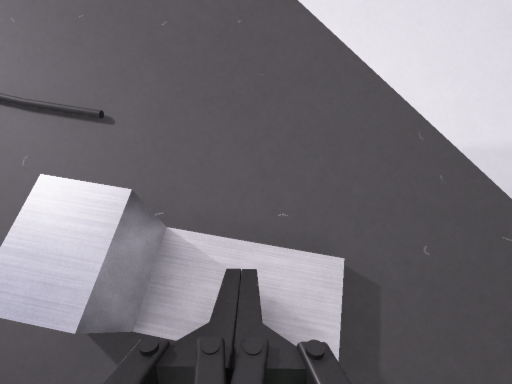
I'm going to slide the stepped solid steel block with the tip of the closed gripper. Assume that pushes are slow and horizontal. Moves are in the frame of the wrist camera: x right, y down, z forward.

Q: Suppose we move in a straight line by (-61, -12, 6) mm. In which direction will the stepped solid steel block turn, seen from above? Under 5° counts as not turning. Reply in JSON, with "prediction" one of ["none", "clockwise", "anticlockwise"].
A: {"prediction": "none"}

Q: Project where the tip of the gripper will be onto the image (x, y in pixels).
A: (85, 251)

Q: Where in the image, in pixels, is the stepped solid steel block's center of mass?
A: (145, 272)

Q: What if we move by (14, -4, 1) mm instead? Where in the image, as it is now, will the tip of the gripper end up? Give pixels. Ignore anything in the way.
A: (278, 275)

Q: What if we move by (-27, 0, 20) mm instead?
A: (183, 273)

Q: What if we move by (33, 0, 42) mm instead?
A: (310, 261)

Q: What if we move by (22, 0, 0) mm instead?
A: (301, 288)

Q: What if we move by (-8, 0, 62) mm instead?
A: (232, 253)

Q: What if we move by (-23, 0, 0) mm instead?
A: (180, 288)
